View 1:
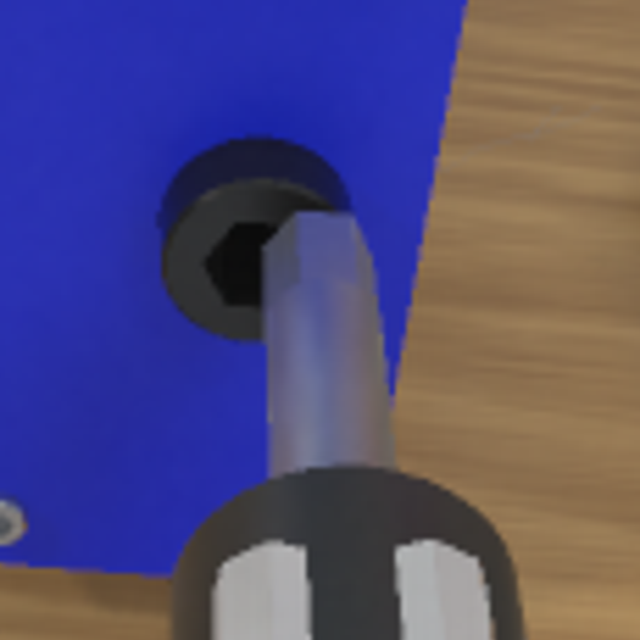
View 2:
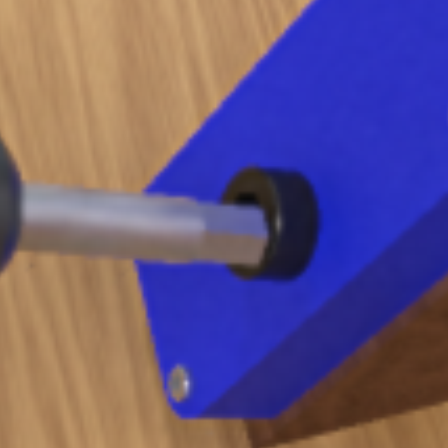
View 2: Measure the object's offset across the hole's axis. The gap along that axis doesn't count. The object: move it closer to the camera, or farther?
Farther
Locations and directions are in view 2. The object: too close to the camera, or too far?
Too close
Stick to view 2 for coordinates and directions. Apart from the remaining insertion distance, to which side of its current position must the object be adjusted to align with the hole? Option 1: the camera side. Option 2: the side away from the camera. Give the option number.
2
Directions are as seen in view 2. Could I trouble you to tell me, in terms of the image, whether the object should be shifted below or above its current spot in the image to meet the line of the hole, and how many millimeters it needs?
Above, 2 mm
